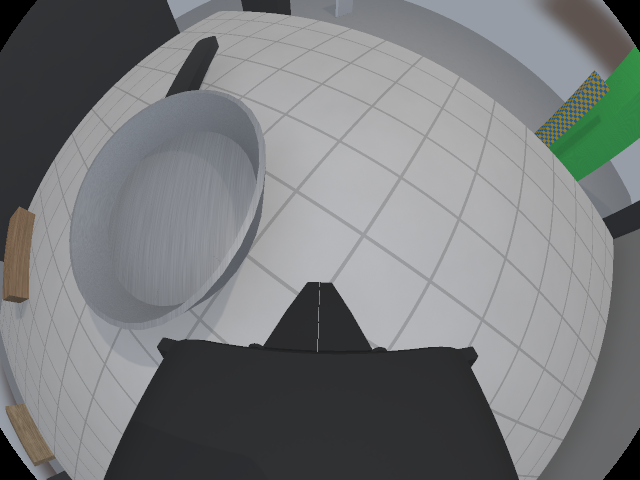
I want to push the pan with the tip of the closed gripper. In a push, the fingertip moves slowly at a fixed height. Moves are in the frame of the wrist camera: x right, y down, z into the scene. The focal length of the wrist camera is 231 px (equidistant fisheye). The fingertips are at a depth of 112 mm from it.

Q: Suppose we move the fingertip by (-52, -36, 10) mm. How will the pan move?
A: It slides along with almost no turn.
